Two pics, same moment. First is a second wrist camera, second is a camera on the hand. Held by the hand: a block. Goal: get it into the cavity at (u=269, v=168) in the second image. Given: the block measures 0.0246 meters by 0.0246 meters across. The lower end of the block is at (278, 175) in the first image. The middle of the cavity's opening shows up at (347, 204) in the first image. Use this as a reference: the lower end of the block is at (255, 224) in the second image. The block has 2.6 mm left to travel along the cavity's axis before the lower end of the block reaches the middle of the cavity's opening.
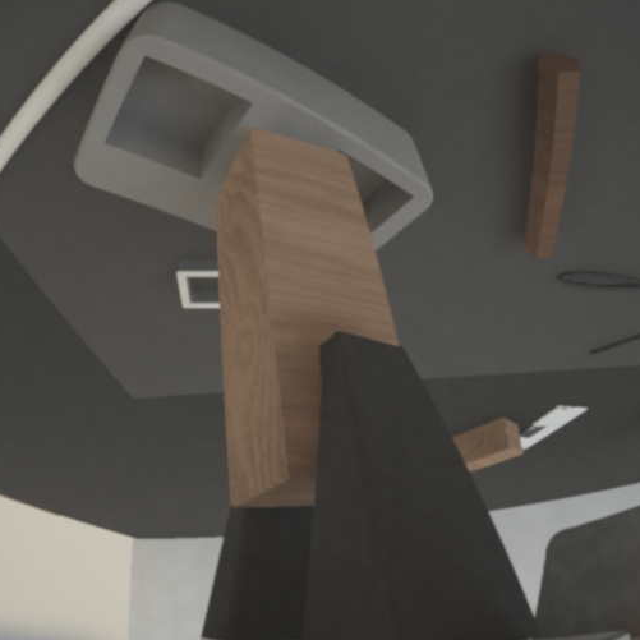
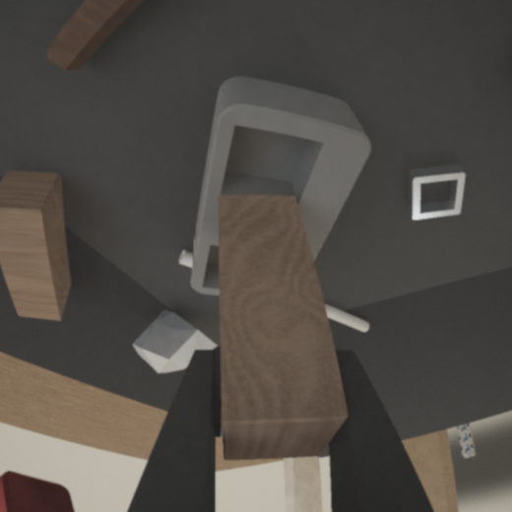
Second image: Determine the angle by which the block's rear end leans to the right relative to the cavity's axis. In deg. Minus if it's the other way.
2.2
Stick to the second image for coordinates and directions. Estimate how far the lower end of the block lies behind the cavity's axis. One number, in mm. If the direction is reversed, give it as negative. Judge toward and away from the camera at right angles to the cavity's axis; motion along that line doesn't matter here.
20.8
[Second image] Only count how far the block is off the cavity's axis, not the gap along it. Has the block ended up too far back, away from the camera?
Yes
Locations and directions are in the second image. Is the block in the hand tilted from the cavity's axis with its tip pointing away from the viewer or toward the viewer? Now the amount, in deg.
away, 5.1°
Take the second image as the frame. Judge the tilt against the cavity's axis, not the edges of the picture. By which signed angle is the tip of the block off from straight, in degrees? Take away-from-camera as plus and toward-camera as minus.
+5.1°
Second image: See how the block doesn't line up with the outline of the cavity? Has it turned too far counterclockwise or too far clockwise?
counterclockwise
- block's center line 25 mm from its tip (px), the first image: (290, 251)
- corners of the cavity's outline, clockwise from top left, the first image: (339, 149), (414, 196), (352, 249), (279, 213)
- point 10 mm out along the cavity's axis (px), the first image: (351, 229)
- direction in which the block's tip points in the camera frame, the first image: [-0.08, -0.92, 0.38]
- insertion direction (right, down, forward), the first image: [0.00, -0.90, 0.43]
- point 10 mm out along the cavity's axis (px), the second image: (272, 186)
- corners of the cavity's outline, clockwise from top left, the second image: (234, 125), (323, 143), (297, 206), (220, 194)
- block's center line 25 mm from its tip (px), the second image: (261, 274)
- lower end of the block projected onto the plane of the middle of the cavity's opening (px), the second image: (254, 219)
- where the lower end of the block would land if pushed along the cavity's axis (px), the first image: (278, 169)
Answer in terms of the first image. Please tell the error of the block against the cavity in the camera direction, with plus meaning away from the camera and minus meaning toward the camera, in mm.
-14.2 mm
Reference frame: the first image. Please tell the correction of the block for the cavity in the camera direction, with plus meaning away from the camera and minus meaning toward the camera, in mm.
+14.2 mm
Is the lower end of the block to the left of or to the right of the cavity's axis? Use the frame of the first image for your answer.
left
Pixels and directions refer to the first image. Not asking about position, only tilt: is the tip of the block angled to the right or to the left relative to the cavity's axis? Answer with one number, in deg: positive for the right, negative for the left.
-3.8
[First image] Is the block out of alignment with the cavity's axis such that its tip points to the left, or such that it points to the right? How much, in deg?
left, 3.8°
